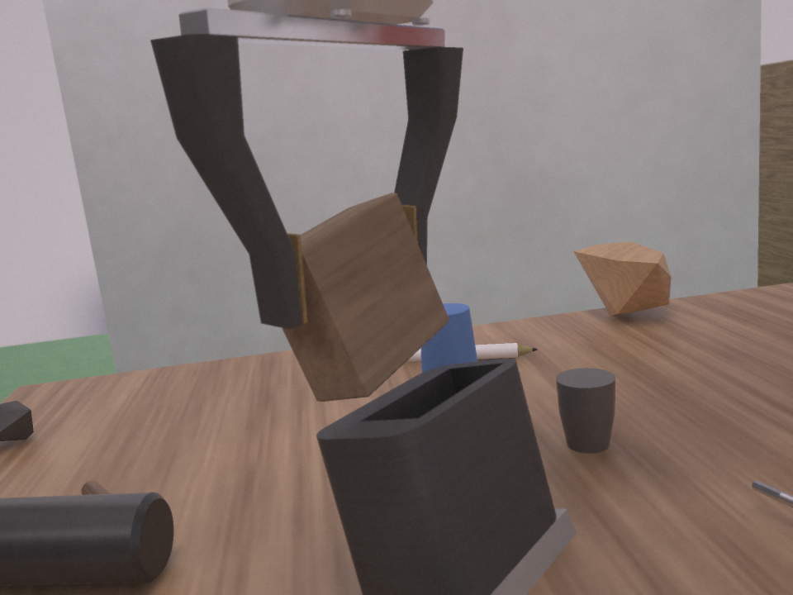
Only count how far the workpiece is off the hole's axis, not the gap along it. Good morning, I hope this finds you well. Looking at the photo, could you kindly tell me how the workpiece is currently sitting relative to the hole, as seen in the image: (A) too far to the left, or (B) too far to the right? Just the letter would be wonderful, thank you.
A
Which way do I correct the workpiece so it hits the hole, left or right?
right
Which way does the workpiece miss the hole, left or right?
left
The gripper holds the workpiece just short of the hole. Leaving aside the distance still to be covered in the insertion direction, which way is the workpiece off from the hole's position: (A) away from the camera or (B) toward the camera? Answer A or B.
A
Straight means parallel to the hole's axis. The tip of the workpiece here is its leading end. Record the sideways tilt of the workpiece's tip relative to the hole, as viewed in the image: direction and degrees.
Right, 8°
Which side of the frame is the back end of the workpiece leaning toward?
Left
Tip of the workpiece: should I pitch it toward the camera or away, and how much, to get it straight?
Toward, 8°
